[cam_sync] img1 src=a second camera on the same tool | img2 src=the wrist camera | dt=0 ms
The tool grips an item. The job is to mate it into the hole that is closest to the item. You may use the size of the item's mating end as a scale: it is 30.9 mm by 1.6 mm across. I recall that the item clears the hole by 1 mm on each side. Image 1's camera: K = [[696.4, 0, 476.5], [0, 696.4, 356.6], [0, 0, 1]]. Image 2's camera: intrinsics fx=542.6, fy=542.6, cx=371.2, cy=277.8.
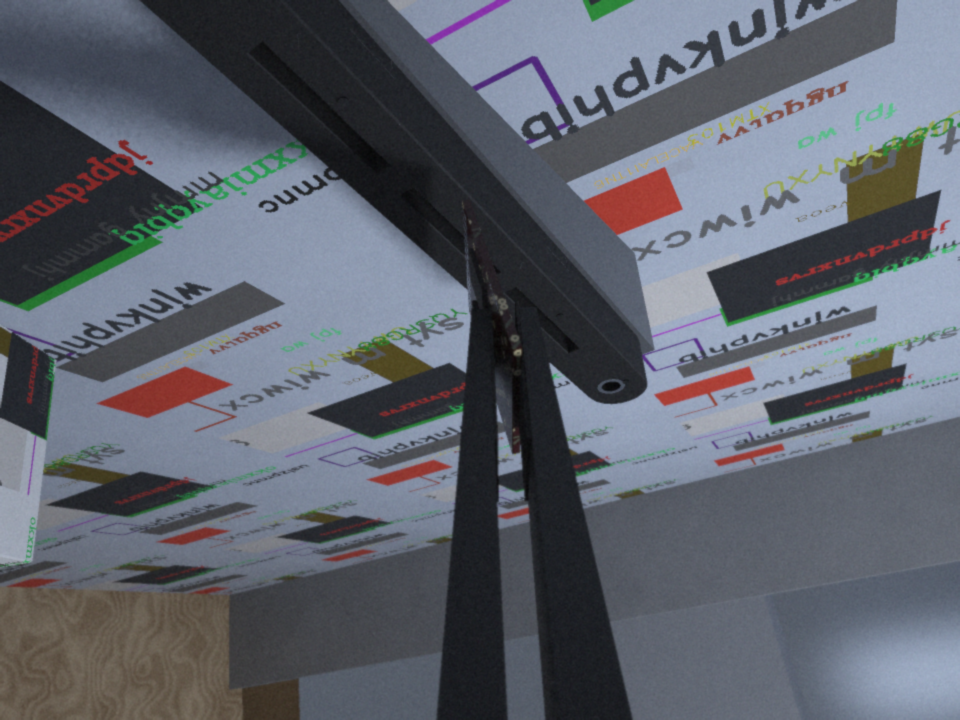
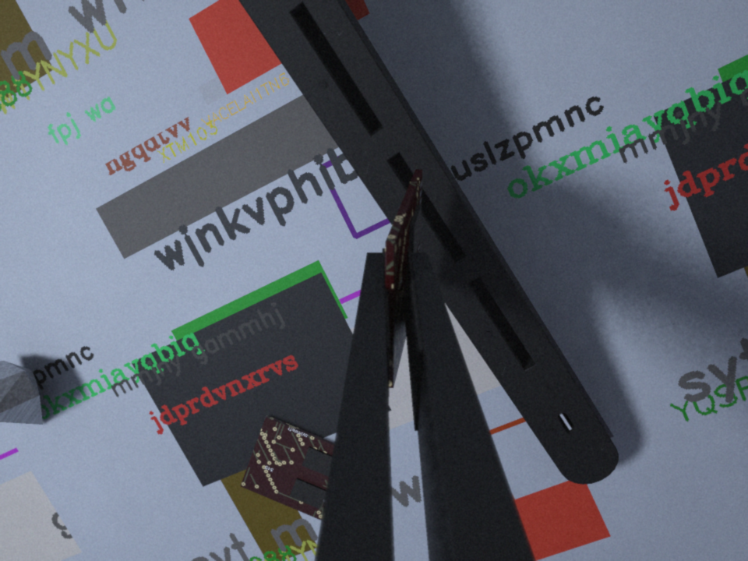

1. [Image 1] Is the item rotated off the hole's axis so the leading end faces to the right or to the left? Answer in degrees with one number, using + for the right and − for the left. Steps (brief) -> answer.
Leading end at (469, 258)
30 mm back along its center line: (502, 361)
If it were straight, that would be at (472, 376)
The difference has a component of 30.0 px to the right
At about 5.29 px/mm, that's 30.0 / 5.29 = 5.7 mm
Its rear end leans asin(5.7 / 30) = 11° that way, so its leading end points to the left
Answer: -11
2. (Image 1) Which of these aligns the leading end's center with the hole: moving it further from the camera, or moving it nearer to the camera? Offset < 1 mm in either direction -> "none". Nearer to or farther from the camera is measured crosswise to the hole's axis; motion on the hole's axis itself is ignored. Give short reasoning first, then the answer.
Image 1: leading end at (469, 258), hole at (453, 236)
Image 2: leading end at (417, 230), hole at (428, 210)
Let g be the gap along the axis, d the offset away from image 1's camera, and s the offset to the right in image 1
s ≈ 3.4 mm
In image 1 it looks 4.7 mm out along the axis: 0.72 g + 0.7 d - 0.01 s = 4.7
In image 2 it looks 3.7 mm out along the axis: 0.27 g - 0.88 d - 0.38 s = 3.7
Solving: g = 9.3 mm, d = -2.8 mm
Answer: Further
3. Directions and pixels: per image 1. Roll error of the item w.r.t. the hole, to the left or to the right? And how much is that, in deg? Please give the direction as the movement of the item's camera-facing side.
Right, 34 degrees
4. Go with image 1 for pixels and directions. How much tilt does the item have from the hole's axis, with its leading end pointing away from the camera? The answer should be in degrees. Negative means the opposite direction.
7
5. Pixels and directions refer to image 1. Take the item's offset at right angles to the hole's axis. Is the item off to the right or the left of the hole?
It's off to the right.
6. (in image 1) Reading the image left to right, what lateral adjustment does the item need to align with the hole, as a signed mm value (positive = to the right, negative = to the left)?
-3.4 mm
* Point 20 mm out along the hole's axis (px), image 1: (454, 305)
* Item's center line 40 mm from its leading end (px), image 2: (390, 318)
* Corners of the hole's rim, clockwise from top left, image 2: (387, 160), (399, 152), (466, 256), (454, 263)
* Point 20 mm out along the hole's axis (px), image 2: (436, 233)
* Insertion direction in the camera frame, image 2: [0.00, -0.37, 0.93]
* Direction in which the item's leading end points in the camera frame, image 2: [0.19, -0.47, 0.86]
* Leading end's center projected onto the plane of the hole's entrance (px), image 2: (414, 220)
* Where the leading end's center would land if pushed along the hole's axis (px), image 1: (468, 227)
